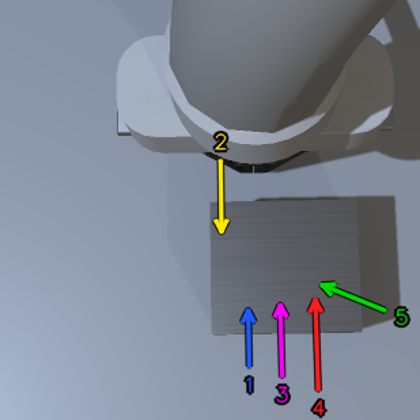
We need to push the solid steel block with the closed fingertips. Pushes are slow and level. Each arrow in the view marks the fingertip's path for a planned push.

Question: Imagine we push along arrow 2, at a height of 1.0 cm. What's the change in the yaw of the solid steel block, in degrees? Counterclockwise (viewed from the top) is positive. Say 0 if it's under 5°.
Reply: 11

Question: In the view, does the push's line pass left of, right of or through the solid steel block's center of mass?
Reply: Left of it

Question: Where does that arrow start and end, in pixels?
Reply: From (220, 160) to (221, 231)
